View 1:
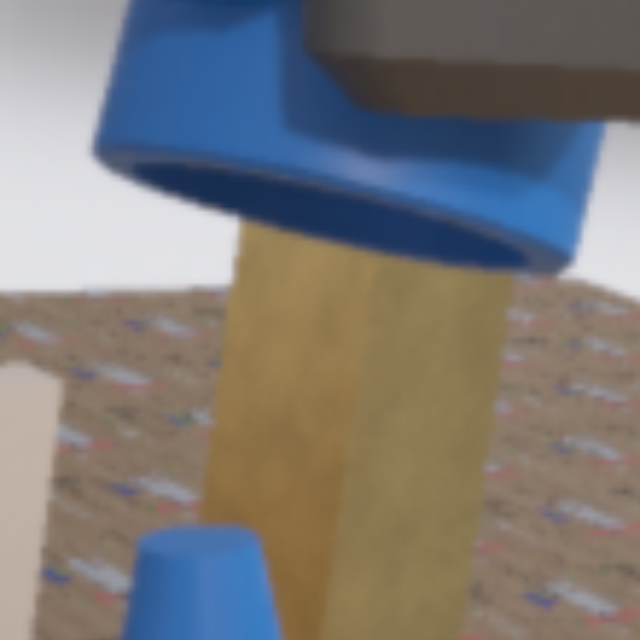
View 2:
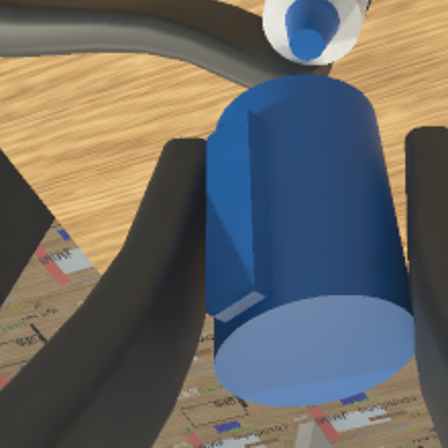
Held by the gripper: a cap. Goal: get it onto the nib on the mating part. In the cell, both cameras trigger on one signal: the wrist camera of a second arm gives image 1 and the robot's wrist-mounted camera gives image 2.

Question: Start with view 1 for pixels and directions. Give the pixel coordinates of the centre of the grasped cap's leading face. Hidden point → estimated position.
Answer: (332, 217)
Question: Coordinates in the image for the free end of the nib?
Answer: (198, 540)
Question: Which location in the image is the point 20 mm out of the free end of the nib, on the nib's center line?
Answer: (188, 25)
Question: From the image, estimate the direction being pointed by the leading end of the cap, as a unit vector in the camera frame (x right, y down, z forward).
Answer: [-0.21, 0.96, -0.16]
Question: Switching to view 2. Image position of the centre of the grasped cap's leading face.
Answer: (297, 130)
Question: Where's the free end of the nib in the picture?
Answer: (307, 44)
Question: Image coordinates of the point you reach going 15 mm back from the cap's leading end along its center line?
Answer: (307, 236)
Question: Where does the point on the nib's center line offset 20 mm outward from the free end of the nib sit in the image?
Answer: (289, 123)
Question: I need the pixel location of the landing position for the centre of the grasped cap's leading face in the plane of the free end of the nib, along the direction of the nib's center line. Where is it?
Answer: (307, 81)
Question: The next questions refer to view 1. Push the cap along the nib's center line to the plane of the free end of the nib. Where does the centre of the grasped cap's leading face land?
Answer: (336, 528)
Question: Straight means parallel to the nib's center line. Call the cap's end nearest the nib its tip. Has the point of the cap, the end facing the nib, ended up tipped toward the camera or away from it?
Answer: Toward the camera
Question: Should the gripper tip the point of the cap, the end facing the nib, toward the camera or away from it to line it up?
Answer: Away from it
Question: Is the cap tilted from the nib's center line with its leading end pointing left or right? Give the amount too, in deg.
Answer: 14.4 deg left
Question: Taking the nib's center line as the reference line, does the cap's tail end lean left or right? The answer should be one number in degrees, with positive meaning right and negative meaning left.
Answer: 14.4
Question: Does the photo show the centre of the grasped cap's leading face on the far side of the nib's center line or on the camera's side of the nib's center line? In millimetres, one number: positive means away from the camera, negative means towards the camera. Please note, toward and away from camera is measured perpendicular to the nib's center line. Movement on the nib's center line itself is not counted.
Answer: 1.1
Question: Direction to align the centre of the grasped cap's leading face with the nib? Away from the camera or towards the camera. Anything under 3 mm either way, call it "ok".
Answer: ok
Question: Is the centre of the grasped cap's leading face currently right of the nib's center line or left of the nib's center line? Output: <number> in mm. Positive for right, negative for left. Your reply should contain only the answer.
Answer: 5.4
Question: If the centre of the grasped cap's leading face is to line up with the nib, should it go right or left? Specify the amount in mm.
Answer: 5.4 mm left
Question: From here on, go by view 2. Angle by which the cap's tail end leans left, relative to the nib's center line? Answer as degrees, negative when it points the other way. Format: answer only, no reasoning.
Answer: -13.0
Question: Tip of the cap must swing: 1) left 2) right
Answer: 2
